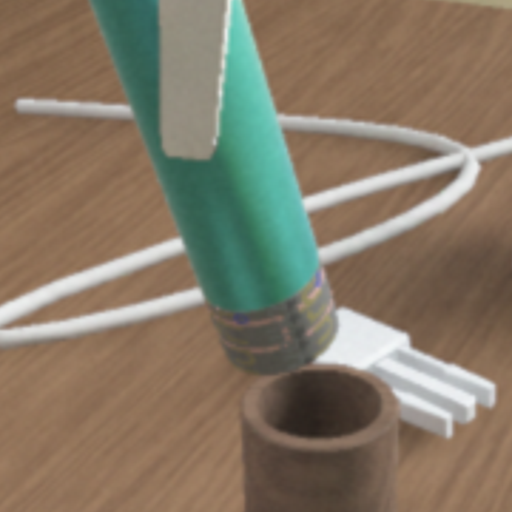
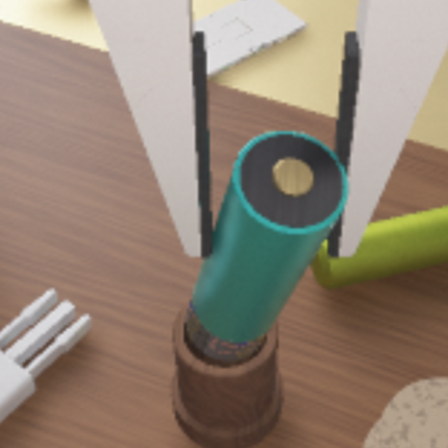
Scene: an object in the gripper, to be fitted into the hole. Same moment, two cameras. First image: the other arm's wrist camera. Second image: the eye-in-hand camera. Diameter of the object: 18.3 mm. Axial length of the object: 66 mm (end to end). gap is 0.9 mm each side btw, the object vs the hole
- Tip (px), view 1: (281, 336)
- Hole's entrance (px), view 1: (319, 403)
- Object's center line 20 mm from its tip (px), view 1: (246, 234)
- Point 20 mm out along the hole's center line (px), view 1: (318, 292)
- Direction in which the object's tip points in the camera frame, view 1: [0.27, 0.72, 0.64]
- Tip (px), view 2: (226, 321)
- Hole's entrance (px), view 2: (225, 330)
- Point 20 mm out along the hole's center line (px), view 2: (224, 281)
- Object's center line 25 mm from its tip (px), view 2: (246, 278)
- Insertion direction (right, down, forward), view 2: [0.00, 0.63, 0.78]
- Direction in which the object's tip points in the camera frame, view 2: [-0.17, 0.43, 0.89]
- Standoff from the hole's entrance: 13 mm
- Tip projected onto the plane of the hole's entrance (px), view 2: (227, 351)
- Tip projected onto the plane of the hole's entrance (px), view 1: (283, 404)
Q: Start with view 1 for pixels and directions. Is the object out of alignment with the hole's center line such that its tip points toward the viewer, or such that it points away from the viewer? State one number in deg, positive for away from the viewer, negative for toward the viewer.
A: 9
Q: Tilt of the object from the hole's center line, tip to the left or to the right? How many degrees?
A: 14 degrees right
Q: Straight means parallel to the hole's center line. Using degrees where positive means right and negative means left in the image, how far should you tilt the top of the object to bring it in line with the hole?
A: 14°
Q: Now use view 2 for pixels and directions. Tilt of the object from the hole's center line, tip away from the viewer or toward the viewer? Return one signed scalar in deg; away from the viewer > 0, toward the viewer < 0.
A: 14
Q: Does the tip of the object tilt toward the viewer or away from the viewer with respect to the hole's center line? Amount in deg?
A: 14 degrees away
